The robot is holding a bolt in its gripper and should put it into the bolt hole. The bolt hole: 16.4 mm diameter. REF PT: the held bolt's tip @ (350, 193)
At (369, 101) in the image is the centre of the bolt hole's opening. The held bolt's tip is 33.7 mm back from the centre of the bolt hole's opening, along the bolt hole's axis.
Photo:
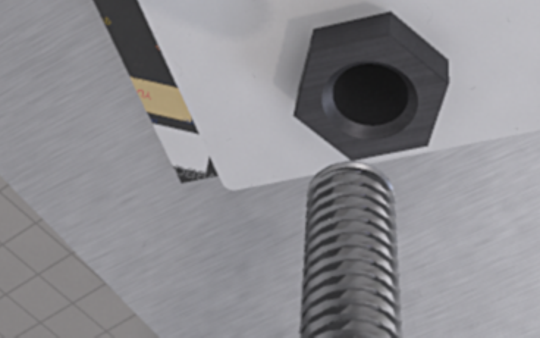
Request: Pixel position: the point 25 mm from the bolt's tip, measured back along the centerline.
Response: (350, 305)

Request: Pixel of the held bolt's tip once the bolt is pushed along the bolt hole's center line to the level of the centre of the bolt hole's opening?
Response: (360, 80)

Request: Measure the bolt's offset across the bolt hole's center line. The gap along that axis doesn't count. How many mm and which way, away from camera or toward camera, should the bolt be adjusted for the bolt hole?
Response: 5.1 mm away from the camera.

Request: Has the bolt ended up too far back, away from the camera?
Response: No

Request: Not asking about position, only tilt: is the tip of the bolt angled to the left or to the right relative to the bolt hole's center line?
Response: left

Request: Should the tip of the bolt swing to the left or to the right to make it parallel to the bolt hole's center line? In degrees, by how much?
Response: right, 4°

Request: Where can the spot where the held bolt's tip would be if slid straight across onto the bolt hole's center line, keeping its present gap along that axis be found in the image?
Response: (361, 215)

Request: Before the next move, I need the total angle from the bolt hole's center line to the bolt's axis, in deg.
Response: 4°
